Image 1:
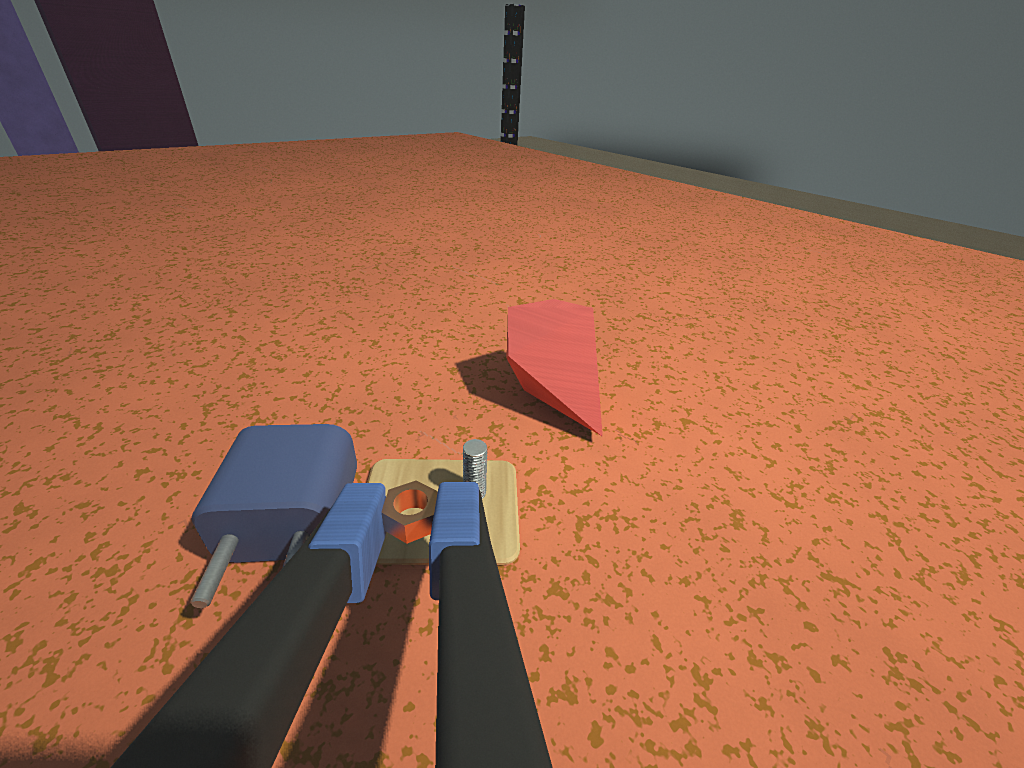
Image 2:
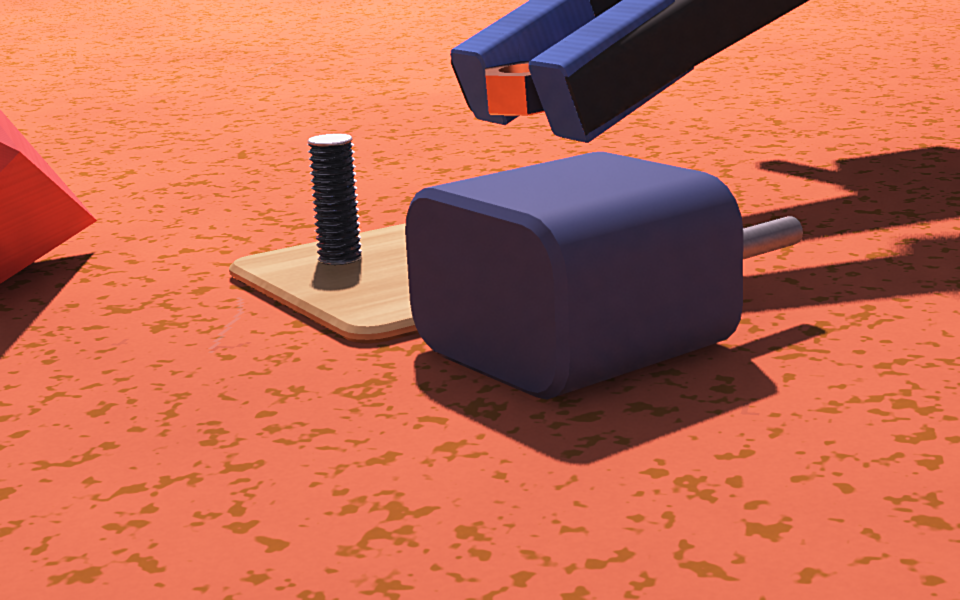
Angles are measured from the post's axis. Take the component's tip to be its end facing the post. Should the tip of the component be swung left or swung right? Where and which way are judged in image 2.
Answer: It should be swung left.

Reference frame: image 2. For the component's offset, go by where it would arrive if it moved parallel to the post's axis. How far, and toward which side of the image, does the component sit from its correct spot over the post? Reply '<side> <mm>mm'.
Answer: right 33.9mm

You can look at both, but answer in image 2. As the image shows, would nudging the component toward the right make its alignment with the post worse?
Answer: Yes

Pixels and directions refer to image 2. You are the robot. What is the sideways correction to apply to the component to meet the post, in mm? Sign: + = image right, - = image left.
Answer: -33.9 mm

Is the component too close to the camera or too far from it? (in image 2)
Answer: Too far

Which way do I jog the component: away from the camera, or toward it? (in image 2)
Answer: toward

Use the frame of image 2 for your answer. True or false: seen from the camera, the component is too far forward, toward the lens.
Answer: False
